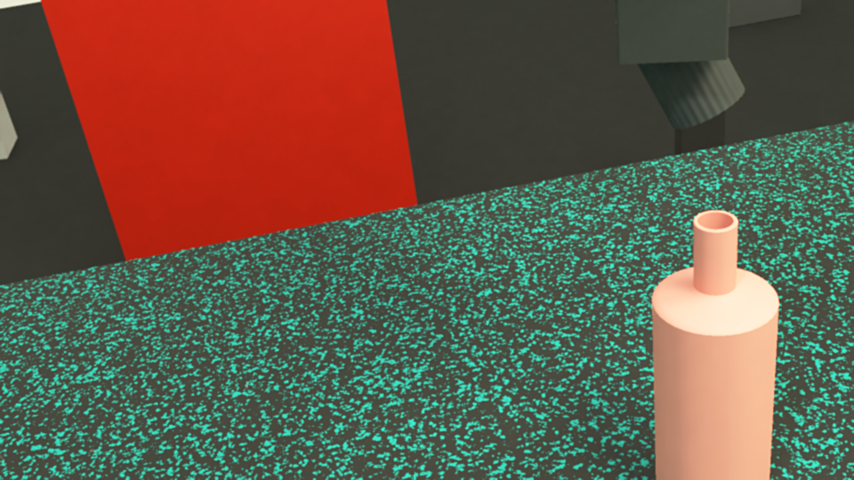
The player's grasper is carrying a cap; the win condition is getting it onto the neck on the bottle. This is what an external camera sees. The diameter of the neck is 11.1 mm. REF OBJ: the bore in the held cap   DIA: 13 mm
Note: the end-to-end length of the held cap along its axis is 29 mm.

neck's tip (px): (715, 220)
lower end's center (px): (708, 107)
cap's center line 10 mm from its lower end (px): (688, 72)
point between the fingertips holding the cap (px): (671, 31)
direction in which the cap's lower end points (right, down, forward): [0.53, 0.81, 0.25]
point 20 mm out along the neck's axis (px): (716, 151)
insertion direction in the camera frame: [0.13, 0.86, 0.50]
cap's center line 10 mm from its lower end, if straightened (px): (708, 68)
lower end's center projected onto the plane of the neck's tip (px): (706, 227)

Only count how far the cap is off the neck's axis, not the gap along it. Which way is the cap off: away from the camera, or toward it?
toward

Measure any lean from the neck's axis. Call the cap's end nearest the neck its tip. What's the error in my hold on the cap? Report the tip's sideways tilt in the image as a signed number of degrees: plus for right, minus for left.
27°

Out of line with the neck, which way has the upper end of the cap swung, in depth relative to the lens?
Away from the lens

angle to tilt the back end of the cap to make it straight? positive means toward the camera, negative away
+6°
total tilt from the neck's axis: 28°
